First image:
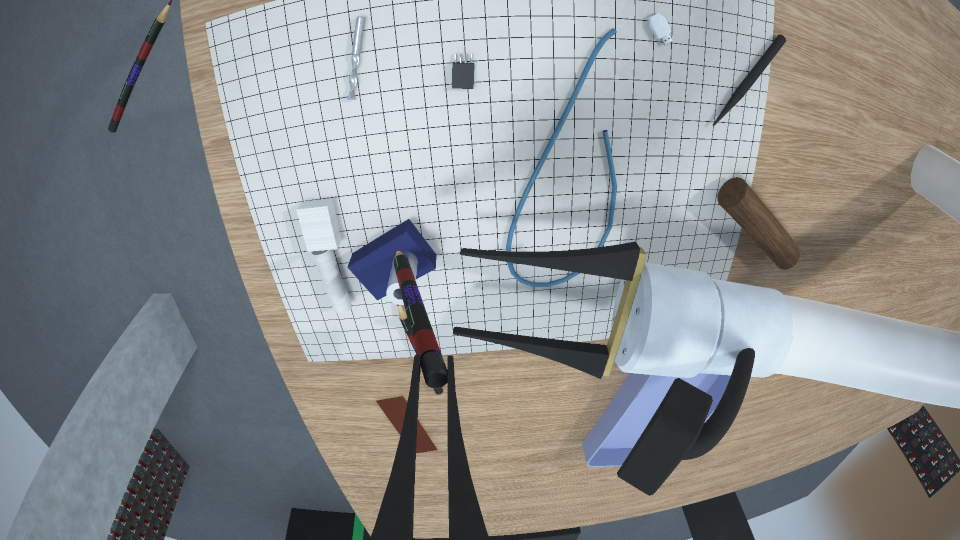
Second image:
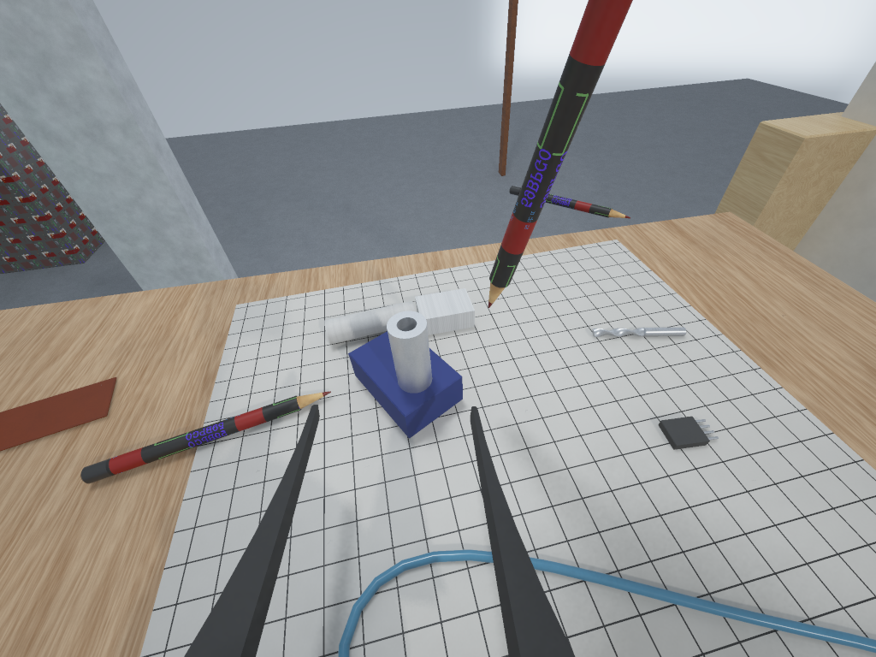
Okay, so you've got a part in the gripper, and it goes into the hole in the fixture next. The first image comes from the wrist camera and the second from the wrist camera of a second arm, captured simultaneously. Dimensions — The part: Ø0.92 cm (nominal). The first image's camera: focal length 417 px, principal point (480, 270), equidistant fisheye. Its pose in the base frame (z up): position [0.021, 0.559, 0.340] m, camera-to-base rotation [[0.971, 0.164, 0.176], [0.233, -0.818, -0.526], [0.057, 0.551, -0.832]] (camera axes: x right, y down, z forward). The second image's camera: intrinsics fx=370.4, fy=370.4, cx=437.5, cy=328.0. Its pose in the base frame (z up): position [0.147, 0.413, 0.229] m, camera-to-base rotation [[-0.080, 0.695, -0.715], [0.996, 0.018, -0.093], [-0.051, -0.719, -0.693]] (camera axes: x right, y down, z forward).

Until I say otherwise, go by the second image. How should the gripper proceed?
Swing the part's rear end 10.0° to the left and 12.0° further from the camera, pivoting on its leading end. Shift the part 39.4 mm to the left and 2.4 mm nearer to the camera. Then guide it straight in.
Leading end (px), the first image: (397, 249)
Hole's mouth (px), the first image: (400, 294)
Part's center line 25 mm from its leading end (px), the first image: (402, 265)
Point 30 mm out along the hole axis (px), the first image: (395, 322)
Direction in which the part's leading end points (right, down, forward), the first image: [-0.28, -0.41, 0.87]
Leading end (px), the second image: (489, 307)
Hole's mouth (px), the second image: (406, 324)
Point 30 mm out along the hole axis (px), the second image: (398, 272)
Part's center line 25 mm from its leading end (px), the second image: (503, 270)
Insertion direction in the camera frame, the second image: [0.05, 0.72, 0.69]
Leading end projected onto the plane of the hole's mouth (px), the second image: (488, 317)
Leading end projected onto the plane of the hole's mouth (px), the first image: (398, 245)
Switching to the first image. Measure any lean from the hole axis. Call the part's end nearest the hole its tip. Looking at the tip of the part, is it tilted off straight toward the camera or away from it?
Away
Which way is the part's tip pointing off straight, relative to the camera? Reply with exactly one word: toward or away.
away
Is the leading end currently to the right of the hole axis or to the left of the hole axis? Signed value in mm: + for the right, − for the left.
-7.0
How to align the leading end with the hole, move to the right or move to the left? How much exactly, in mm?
7.0 mm right
